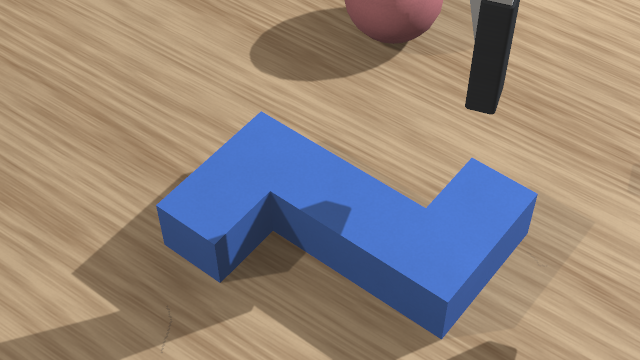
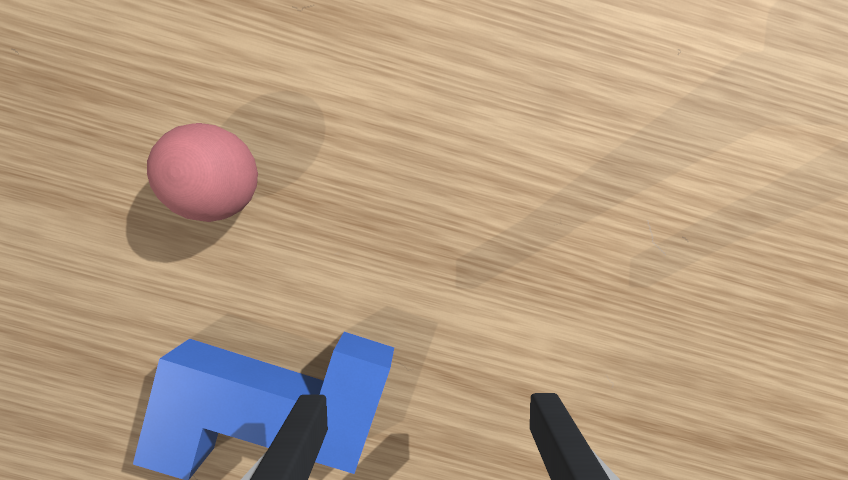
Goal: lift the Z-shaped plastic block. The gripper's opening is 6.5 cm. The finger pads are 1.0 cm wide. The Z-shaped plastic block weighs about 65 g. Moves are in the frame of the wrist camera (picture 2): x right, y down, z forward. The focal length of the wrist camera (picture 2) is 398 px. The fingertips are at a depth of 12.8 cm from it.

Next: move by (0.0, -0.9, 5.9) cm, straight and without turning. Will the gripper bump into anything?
Yes

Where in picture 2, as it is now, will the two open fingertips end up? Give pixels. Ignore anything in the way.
(358, 340) and (497, 339)

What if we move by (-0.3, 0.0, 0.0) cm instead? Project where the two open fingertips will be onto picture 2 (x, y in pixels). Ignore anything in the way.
(317, 411) and (519, 410)

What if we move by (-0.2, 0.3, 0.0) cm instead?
(320, 421) and (522, 419)

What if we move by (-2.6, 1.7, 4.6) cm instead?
(293, 407) and (442, 406)

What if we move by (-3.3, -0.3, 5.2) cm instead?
(281, 356) and (425, 355)

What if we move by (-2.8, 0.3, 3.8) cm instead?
(282, 380) and (437, 379)

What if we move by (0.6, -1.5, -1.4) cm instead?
(337, 381) and (563, 379)
